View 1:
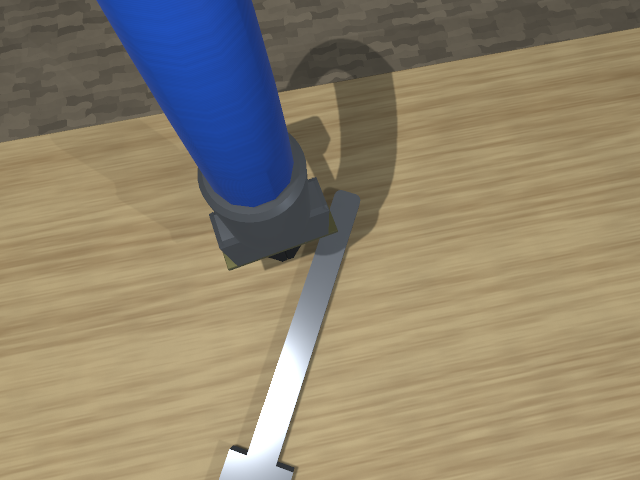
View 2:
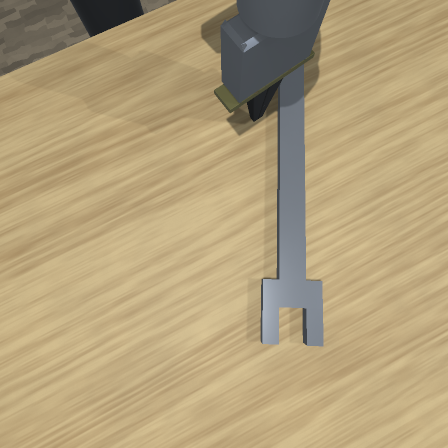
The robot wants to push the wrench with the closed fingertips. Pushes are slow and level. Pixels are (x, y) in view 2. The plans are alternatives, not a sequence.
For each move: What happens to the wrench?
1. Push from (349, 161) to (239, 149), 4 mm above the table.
It slides, and turns counterclockwise by about 25° (seen from above).
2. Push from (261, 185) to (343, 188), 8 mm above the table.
It slides, and turns clockwise by about 30° (seen from above).
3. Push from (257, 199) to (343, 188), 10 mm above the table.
It slides, and turns clockwise by about 20° (seen from above).
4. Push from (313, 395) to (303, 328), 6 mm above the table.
It slides along with almost no turn.
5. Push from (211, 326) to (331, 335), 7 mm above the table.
It slides, and turns counterclockwise by about 20° (seen from above).
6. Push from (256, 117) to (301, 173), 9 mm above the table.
It slides, and turns clockwise by about 15° (seen from above).
